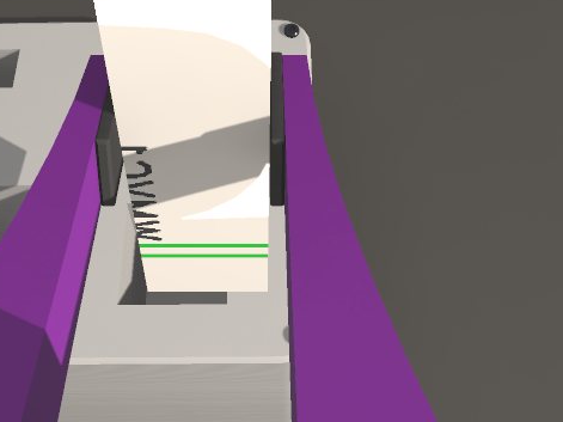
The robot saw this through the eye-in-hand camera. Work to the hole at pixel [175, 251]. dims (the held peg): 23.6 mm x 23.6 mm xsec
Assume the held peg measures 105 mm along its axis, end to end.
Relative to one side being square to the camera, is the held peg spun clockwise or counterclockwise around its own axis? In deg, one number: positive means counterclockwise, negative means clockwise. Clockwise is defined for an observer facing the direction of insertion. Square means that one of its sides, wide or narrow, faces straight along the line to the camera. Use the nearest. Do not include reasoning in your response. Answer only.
-6
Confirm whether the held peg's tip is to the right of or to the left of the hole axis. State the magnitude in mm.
8 mm right
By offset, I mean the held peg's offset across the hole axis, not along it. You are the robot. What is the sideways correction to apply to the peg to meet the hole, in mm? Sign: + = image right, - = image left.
-8 mm
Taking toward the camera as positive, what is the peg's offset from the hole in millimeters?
19 mm
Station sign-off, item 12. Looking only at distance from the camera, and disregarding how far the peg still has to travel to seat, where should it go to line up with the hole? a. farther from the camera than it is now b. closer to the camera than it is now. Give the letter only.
a
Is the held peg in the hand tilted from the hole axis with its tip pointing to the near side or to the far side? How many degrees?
3 degrees to the near side
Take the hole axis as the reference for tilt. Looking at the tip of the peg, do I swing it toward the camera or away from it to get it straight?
Away
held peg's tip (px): (209, 236)
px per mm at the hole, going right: 4.0
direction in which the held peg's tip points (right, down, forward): [0.00, 0.69, 0.72]
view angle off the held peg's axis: 28 degrees
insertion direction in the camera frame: [0.02, 0.64, 0.77]
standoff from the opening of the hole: 46 mm
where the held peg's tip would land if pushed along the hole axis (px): (221, 317)
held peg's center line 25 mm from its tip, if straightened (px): (201, 179)
